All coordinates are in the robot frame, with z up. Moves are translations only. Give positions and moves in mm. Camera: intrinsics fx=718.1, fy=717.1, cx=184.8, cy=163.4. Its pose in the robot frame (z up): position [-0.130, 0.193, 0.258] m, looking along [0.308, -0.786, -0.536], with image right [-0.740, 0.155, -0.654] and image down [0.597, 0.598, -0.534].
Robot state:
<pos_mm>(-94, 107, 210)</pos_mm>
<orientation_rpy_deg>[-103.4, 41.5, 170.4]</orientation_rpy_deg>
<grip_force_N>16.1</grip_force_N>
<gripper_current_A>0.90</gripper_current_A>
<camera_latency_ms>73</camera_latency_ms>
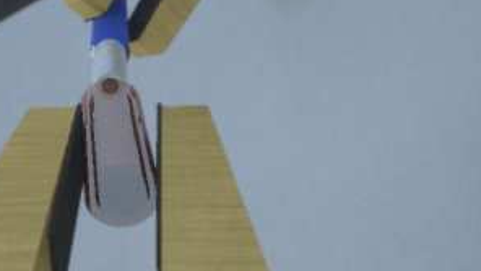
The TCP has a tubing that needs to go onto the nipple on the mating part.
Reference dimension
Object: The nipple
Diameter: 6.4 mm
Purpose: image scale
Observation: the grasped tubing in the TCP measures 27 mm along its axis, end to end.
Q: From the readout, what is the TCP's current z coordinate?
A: 210
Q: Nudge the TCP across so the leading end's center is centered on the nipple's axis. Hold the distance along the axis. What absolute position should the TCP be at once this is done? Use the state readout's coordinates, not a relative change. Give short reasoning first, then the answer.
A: Now at (-94, 107, 210)
Move by (3, 0, -2)
x: -94 + 3 = -91
y: 107 + 0 = 107
z: 210 - 2 = 208
Final answer: (-91, 107, 208)
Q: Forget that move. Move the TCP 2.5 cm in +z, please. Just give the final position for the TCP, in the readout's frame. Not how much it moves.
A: (-94, 107, 235)
